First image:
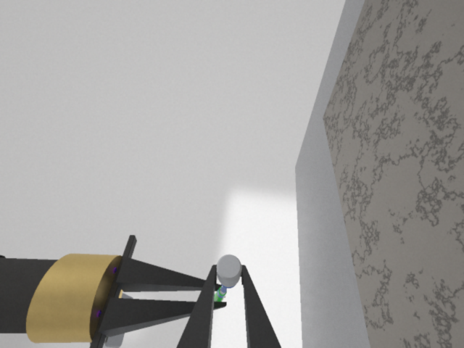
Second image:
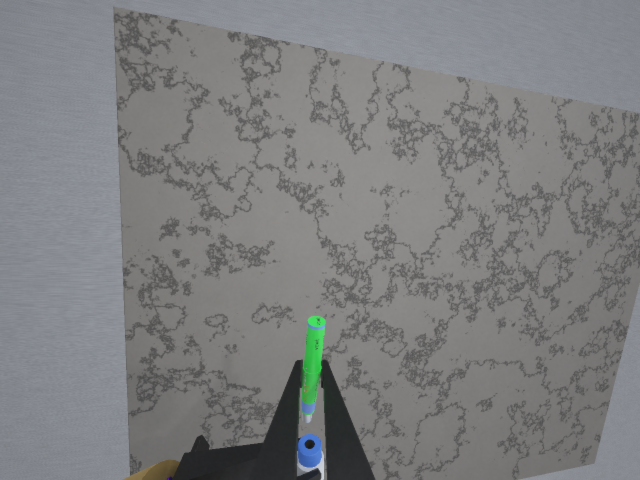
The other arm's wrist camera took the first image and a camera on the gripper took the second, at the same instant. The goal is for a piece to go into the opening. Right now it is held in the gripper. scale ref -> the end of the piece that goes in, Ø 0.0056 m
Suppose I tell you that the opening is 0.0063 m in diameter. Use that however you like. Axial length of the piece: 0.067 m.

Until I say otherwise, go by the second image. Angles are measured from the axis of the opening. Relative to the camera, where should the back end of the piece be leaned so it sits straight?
Away from the camera
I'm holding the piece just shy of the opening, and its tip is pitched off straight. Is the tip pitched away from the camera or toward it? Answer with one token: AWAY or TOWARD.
AWAY
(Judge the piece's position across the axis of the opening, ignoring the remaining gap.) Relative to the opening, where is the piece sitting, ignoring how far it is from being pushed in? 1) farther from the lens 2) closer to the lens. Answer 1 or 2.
2
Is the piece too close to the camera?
Yes.
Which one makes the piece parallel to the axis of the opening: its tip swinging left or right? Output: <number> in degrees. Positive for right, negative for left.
+4.6
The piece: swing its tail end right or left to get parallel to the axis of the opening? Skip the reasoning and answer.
Left
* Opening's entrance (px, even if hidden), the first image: (228, 278)
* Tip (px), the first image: (223, 289)
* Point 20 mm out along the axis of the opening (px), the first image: (228, 286)
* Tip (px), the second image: (306, 418)
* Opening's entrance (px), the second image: (309, 444)
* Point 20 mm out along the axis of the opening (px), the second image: (309, 416)
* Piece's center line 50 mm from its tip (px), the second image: (313, 349)
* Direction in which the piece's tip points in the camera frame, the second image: [-0.08, 0.94, 0.33]
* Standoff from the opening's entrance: 22.5 mm
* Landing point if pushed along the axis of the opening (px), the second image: (307, 450)
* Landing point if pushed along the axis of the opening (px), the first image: (223, 280)
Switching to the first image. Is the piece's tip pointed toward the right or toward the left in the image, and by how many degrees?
Toward the right, 7.8°
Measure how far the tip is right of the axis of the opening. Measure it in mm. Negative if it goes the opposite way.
-4.0
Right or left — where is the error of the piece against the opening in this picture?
Left
